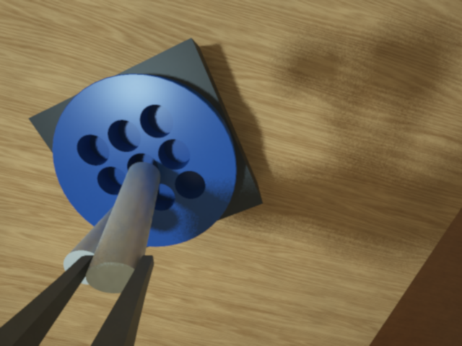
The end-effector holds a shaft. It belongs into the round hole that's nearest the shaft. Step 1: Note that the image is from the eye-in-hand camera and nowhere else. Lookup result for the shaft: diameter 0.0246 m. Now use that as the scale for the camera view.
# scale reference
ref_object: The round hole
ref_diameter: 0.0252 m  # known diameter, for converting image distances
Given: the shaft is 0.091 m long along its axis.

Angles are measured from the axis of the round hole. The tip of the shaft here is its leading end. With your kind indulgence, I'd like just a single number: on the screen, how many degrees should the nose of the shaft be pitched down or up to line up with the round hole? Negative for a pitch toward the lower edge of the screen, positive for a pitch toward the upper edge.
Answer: -13°

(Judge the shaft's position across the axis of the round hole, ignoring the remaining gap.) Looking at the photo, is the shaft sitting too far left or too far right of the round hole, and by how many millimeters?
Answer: Too far right, 3 mm

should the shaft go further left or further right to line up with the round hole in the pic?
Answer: further left

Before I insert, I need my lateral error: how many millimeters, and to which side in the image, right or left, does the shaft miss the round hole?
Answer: 3 mm, right

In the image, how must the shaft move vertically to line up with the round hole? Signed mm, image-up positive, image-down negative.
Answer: +4 mm

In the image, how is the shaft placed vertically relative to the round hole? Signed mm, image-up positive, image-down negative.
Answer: -4 mm

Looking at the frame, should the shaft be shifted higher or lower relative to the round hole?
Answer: Higher

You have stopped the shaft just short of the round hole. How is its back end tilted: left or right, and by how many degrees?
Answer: Right, 7°

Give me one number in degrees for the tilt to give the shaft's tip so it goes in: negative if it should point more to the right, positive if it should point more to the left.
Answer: -7°

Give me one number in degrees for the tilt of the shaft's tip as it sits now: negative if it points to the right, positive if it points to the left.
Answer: +7°
